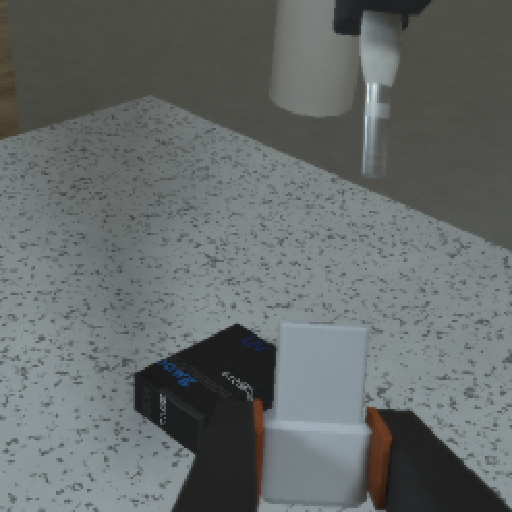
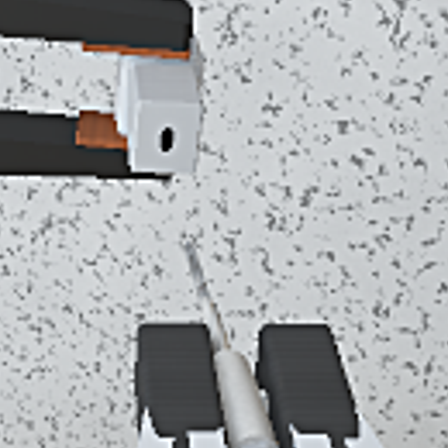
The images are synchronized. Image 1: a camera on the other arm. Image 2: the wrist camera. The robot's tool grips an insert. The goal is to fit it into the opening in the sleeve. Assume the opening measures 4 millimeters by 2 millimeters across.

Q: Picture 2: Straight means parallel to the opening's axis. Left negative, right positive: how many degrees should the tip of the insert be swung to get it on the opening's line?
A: 5°

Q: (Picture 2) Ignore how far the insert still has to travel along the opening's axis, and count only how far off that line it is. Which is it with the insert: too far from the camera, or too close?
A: Too far from the camera, 6 mm.

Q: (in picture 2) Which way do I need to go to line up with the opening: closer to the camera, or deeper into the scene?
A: Closer to the camera.
